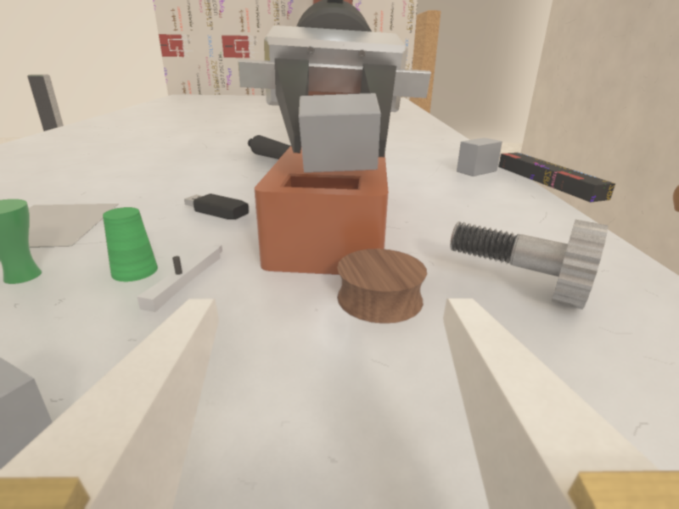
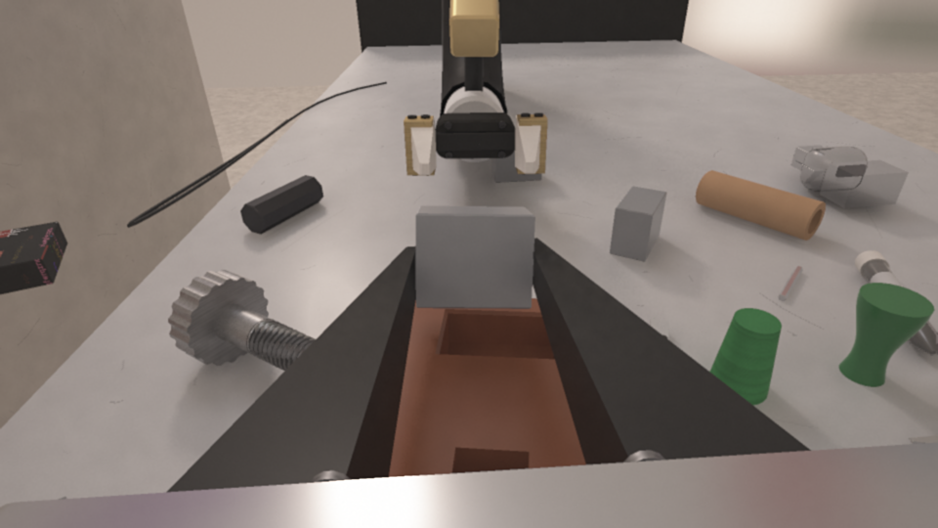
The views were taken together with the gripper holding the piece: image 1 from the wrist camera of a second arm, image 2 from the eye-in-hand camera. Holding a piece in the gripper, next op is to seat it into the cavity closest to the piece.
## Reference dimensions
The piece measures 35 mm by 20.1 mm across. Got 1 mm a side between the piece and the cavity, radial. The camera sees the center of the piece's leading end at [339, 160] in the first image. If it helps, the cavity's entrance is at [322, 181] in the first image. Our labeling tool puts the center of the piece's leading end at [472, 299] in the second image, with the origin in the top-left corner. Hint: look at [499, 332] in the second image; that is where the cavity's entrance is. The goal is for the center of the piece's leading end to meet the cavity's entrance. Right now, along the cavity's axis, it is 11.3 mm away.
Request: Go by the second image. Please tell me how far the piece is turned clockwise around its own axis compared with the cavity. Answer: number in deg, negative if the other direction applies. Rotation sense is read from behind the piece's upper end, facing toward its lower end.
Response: -7
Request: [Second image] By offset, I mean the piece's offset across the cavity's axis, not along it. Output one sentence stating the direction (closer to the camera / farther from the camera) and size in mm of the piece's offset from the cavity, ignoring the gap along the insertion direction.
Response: The piece is 2.5 mm farther from the camera.
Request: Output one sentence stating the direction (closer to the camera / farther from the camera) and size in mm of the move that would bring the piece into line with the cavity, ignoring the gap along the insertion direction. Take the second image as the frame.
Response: Move it 2.5 mm closer to the camera.
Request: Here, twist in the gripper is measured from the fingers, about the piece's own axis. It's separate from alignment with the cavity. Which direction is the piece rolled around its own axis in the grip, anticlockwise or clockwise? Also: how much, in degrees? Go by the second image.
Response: Anticlockwise, 1 degree
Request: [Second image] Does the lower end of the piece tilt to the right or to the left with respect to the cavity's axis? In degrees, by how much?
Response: Left, 2 degrees
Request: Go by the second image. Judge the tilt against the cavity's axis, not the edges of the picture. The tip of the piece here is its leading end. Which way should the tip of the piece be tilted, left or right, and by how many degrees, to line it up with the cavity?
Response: Right, 2 degrees
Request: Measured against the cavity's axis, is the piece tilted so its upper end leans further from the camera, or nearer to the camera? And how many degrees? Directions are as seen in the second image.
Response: Further, 18 degrees
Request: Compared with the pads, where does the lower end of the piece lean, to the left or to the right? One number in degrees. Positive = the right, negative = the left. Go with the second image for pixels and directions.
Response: -5
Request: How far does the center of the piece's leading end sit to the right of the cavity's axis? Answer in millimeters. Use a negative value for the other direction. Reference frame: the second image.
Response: -8.8
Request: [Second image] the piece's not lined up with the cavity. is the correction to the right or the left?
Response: to the right
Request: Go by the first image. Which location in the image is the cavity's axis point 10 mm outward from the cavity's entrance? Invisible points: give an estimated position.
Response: [322, 161]
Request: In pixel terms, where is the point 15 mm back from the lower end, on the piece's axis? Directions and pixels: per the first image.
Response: [339, 132]
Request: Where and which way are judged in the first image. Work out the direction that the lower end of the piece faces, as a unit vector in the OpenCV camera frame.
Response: [0.02, 0.72, 0.70]
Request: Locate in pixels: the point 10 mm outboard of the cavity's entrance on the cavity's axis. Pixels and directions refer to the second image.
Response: [500, 307]
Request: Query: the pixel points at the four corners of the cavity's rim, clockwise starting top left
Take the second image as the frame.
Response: [447, 310], [555, 314], [558, 357], [439, 351]
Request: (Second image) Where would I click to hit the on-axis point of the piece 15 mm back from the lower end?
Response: [473, 253]
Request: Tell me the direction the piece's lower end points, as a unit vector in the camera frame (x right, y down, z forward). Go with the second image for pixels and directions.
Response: [-0.02, 0.97, 0.22]
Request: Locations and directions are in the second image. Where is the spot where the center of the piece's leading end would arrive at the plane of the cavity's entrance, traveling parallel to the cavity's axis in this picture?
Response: [473, 327]
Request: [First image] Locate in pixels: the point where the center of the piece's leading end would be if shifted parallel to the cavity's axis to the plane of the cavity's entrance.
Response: [339, 182]
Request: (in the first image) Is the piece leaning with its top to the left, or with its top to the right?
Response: Top to the left
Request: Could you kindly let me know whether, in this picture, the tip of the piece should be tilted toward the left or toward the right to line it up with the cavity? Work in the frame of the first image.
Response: The tip should be tilted toward the left.
